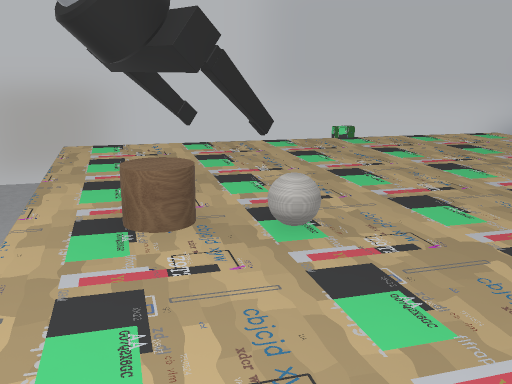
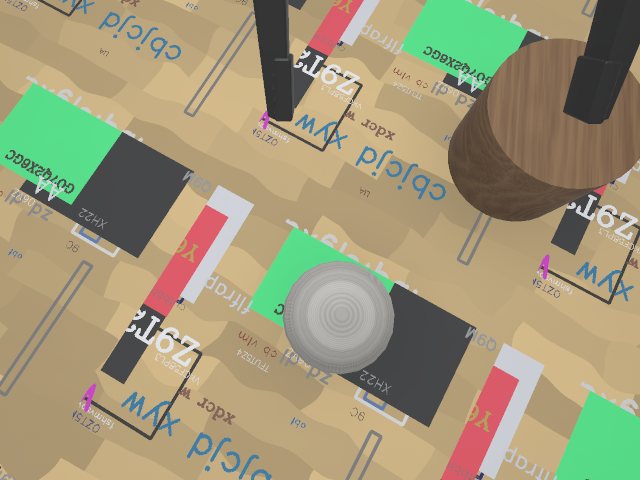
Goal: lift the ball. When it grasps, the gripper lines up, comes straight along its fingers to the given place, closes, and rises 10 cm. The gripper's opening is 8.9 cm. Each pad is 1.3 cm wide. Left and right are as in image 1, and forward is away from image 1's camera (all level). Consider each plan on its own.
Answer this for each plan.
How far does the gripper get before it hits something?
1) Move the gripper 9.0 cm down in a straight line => About 3.7 cm
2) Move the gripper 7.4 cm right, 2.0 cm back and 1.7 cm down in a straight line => All the way
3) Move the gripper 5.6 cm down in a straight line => About 3.7 cm
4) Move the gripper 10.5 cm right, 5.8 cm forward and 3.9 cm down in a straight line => All the way
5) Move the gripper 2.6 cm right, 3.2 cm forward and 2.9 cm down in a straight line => All the way
